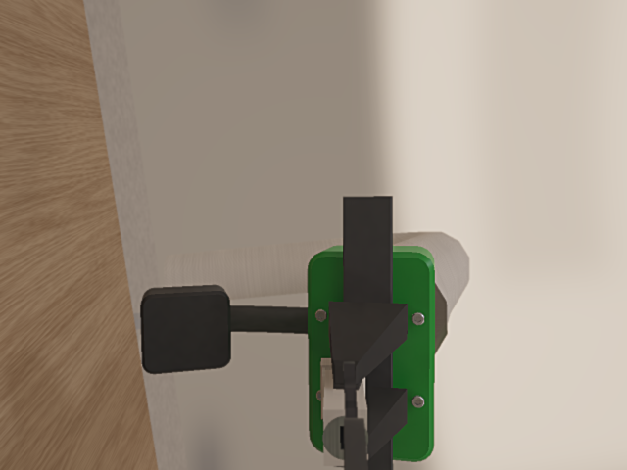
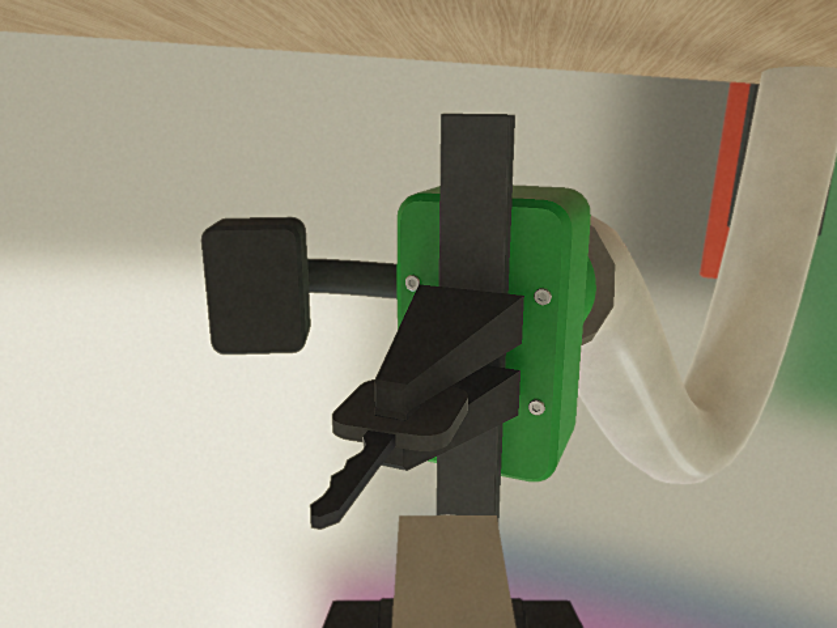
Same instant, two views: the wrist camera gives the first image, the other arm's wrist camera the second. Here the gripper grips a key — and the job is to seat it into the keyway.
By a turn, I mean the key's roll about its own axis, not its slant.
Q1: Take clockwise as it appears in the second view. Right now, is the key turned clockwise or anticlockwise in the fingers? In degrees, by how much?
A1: 0.0°
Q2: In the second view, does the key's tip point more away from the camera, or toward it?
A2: toward
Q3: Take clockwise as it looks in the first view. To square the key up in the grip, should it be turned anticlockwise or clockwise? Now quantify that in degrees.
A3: 0.0°
